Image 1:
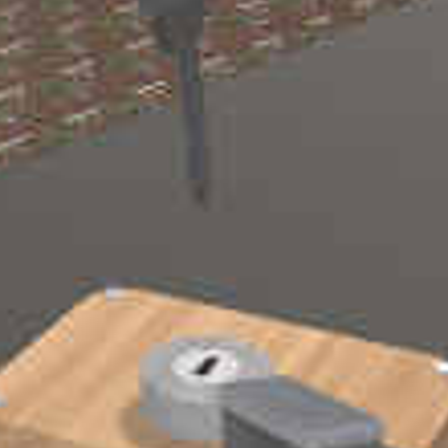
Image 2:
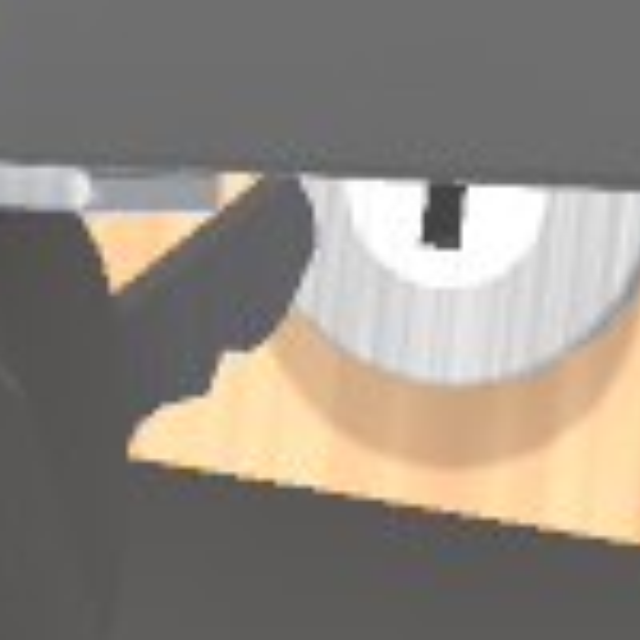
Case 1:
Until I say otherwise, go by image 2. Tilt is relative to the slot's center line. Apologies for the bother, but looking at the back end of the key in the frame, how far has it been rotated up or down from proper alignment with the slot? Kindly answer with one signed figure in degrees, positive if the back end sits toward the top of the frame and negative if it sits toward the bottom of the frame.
-11°
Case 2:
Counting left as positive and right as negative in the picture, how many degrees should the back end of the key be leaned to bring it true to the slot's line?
-2°
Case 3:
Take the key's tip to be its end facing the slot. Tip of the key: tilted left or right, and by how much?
Right by 2°
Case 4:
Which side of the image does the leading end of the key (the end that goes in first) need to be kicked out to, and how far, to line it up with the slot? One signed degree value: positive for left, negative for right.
2°
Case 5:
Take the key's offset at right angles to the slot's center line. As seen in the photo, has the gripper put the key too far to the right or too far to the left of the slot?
It has put it too far to the left.
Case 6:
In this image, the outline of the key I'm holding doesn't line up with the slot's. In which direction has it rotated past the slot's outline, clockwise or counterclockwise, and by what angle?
Counterclockwise, 7°.
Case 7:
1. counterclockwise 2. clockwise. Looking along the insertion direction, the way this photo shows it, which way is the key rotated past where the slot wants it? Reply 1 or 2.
1
